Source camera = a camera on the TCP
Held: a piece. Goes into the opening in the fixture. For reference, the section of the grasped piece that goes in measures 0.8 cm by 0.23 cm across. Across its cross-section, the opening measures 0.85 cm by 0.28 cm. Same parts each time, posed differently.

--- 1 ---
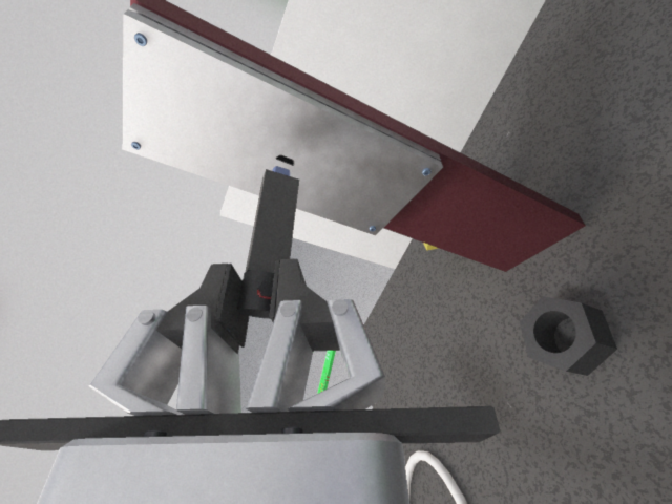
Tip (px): [282, 169]
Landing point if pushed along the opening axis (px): [284, 151]

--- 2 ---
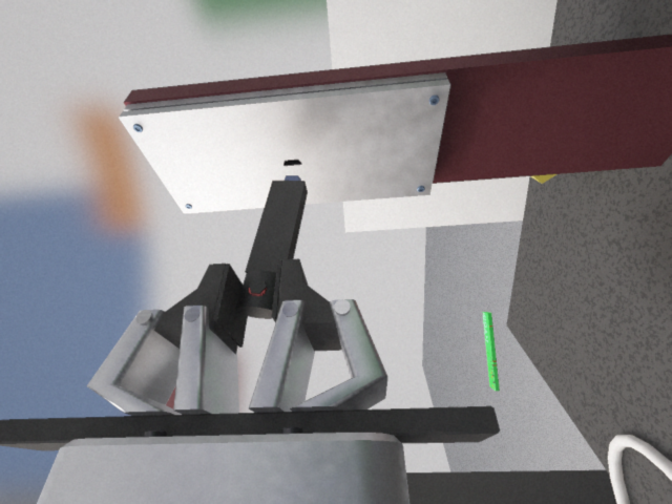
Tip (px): [292, 177]
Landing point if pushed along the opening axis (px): [294, 158]

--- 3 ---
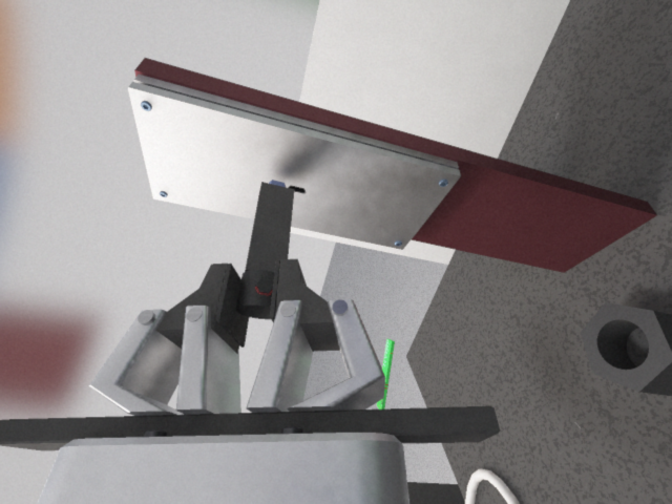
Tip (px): [277, 182]
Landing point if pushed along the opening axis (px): [278, 179]

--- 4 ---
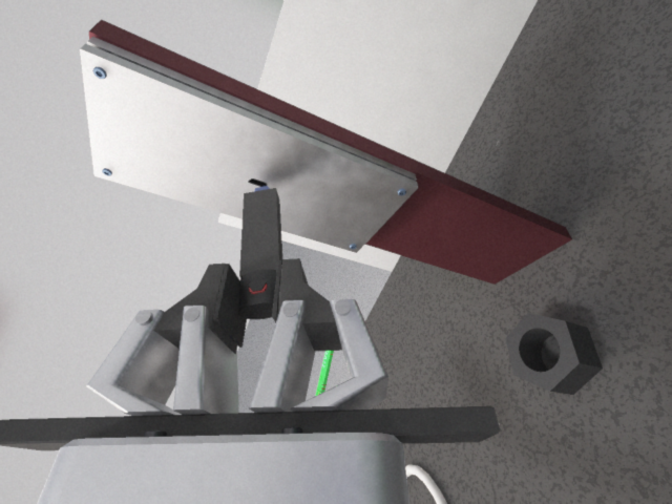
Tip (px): [262, 188]
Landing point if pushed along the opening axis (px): [262, 185]

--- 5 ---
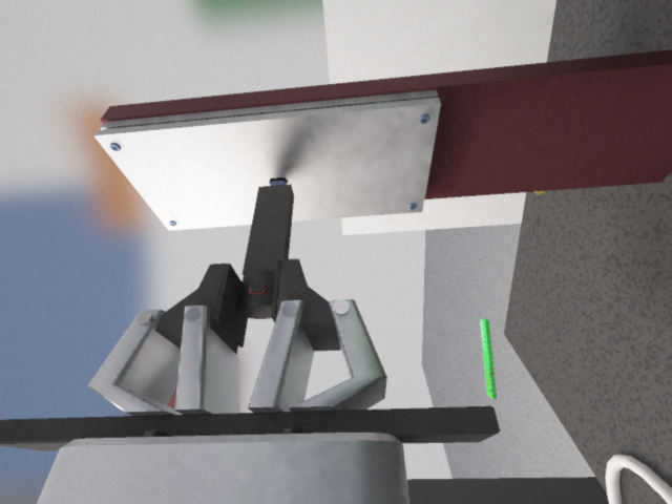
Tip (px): [277, 182]
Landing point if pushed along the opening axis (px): [278, 180]

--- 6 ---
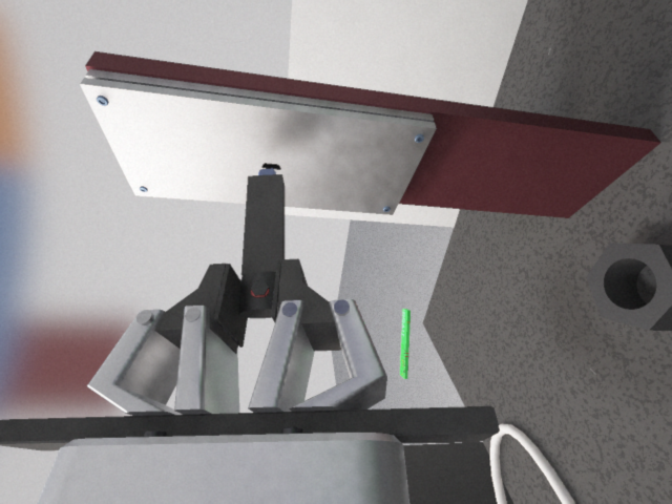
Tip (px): [266, 170]
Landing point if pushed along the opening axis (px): [268, 156]
